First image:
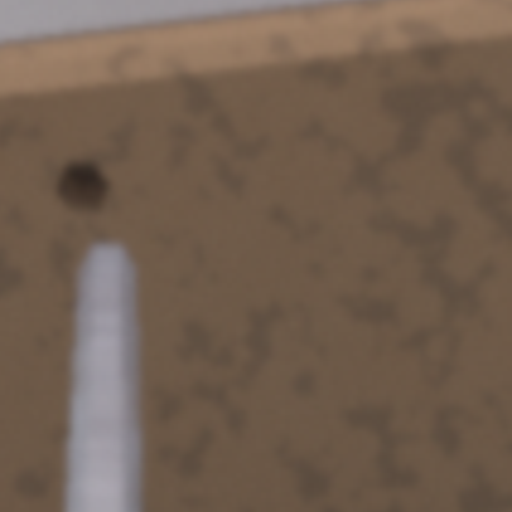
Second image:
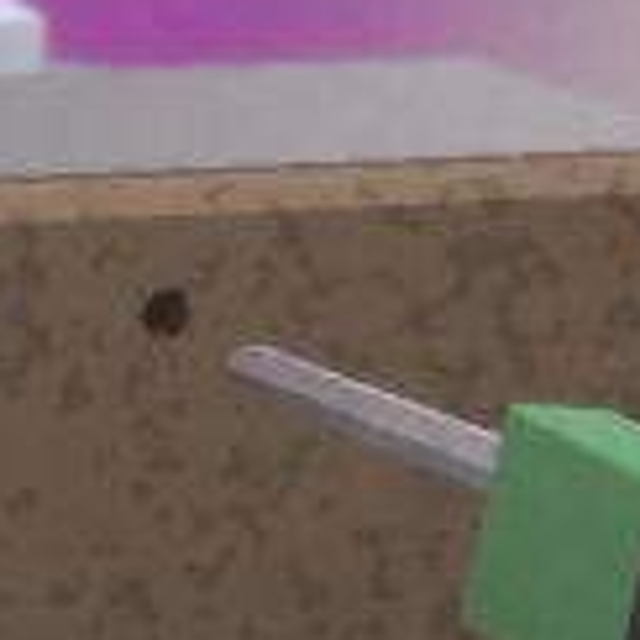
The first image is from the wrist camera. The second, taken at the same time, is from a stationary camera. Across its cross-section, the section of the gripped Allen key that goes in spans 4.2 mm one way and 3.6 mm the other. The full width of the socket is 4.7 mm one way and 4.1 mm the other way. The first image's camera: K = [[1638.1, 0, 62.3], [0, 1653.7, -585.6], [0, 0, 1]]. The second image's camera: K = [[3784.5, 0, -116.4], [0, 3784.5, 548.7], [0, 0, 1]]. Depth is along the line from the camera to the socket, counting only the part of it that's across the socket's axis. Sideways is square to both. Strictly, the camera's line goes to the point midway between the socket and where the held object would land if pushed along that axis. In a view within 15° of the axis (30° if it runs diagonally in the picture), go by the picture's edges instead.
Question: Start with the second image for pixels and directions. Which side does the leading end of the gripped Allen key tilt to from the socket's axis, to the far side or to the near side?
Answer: Near side
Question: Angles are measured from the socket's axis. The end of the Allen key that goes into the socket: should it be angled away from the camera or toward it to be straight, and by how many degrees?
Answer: Away from the camera, 2°
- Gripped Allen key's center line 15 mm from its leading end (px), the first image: [106, 366]
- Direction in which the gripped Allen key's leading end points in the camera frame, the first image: [0.03, 0.08, 1.00]
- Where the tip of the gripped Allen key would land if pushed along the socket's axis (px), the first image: [116, 208]
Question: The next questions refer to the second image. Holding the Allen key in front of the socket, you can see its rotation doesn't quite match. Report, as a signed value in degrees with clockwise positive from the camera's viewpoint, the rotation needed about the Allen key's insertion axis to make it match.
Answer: -9 degrees
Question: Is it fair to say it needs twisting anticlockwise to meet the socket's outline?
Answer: Yes
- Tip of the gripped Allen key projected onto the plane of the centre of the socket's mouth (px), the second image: [192, 336]
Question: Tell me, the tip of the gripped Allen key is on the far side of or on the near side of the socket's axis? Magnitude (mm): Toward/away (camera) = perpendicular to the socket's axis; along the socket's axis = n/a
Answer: 3.2 mm to the far side
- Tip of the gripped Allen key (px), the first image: [107, 269]
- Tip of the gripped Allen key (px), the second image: [246, 366]
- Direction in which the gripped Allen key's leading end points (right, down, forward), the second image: [-0.42, -0.24, 0.88]
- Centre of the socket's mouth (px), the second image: [165, 314]
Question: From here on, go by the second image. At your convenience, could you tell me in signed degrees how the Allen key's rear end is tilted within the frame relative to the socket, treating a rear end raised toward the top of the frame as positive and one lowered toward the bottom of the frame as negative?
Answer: +4°
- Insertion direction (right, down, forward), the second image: [-0.35, -0.29, 0.89]
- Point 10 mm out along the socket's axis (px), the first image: [71, 246]
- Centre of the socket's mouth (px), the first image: [82, 188]
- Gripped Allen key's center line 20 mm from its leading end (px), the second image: [381, 419]
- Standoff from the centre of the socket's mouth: 10.1 mm
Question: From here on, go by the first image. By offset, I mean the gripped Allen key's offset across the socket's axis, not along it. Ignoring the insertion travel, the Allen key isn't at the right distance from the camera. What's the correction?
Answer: Bring it closer to the camera.
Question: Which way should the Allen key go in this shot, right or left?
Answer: It should go left.
